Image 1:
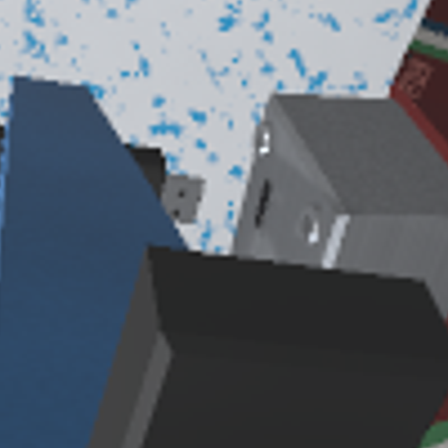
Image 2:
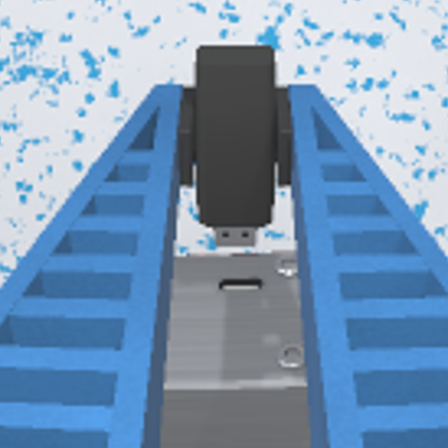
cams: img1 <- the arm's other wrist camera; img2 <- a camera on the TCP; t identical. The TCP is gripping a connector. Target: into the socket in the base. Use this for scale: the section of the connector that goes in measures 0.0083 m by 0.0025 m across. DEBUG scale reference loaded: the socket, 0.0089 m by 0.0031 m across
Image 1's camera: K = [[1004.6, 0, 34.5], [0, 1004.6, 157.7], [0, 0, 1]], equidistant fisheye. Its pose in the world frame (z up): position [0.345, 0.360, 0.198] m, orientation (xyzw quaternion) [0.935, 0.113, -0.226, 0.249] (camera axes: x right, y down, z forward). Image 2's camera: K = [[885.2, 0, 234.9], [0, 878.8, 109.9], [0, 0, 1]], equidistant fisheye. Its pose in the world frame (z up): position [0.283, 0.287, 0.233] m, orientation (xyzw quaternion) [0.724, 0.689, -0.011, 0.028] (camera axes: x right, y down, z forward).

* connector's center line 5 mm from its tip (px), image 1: (167, 197)
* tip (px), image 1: (198, 201)
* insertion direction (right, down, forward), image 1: [0.99, 0.03, 0.14]
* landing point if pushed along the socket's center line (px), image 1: (261, 202)
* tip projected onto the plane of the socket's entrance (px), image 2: (239, 281)
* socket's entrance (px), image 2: (240, 284)
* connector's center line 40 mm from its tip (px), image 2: (235, 56)
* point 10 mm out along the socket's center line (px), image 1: (203, 203)
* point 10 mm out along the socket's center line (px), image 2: (237, 249)
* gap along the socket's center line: 11 mm

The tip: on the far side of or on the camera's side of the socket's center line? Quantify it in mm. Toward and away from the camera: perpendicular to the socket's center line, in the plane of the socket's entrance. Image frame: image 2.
far side, 1 mm
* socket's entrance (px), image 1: (263, 204)

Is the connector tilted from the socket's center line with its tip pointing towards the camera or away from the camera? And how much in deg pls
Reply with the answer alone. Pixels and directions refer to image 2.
towards, 6°

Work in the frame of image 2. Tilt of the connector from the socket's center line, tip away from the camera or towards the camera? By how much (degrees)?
towards, 6°
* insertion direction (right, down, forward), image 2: [0.07, 0.81, 0.59]
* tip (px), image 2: (235, 244)

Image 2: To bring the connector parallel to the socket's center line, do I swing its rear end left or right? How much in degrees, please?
left, 5°

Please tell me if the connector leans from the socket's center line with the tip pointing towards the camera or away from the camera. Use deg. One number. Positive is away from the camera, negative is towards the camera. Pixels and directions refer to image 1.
-3

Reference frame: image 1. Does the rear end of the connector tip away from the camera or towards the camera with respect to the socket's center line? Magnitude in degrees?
away, 3°
